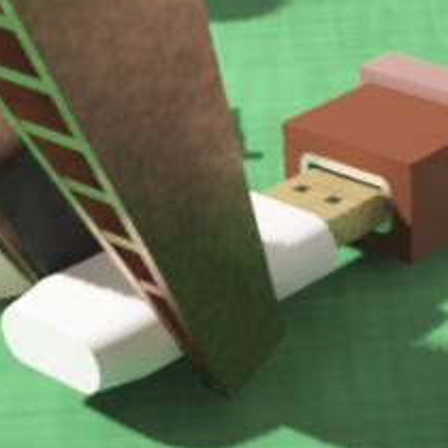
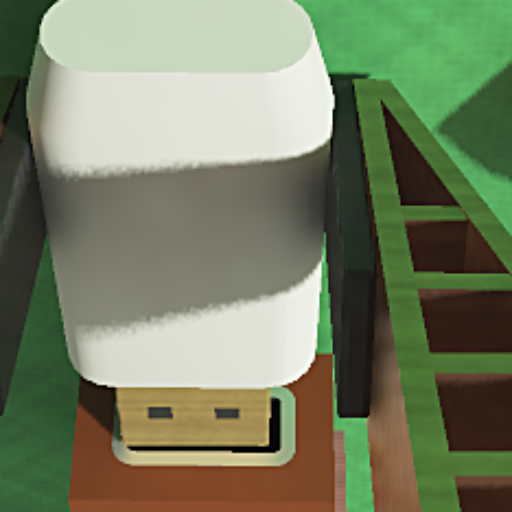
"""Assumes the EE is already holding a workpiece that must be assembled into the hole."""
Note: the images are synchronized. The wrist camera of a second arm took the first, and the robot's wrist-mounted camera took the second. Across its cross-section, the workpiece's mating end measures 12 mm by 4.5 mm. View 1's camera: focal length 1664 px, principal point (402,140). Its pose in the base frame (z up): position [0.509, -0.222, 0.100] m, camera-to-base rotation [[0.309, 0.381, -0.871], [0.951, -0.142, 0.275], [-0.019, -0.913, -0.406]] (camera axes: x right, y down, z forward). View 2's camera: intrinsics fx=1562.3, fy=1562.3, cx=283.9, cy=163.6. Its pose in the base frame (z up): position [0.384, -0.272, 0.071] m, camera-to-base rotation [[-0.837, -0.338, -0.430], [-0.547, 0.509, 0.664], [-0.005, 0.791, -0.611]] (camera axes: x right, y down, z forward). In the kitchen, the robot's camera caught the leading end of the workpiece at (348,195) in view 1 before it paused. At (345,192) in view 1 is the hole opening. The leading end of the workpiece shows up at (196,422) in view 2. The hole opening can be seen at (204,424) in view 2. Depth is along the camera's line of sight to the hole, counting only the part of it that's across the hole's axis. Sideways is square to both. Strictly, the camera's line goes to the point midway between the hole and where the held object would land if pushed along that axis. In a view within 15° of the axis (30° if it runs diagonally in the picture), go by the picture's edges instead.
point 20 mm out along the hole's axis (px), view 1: (232,251)
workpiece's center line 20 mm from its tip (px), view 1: (235,254)
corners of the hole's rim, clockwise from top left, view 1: (307,161), (383,187), (384,224), (309,197)
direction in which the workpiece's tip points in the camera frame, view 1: [0.64, -0.32, 0.69]
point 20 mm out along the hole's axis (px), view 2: (197,291)
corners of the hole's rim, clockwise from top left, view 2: (130,395), (281,397), (281,453), (126,451)
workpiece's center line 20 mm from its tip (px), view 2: (189,289)
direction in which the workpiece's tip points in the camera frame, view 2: [-0.02, 0.61, 0.79]
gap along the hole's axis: 0.2 mm
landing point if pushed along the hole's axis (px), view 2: (196,423)
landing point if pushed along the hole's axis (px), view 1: (349,194)
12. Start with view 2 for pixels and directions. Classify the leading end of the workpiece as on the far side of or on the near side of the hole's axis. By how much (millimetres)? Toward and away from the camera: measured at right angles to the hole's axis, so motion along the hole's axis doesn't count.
0.1 mm to the far side
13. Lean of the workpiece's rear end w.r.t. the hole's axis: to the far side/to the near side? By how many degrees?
0°
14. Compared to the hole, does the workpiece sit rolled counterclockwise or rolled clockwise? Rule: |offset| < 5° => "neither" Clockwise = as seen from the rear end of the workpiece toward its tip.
neither
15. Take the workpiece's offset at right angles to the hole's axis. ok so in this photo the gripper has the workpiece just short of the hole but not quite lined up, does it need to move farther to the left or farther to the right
farther to the right
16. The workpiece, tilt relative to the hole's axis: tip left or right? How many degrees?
0°
